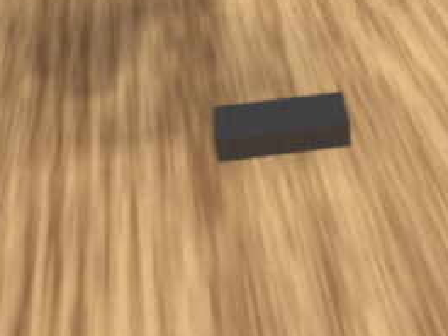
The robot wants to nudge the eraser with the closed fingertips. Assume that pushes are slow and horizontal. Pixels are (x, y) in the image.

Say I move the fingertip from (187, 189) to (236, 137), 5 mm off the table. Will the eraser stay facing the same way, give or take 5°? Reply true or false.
false
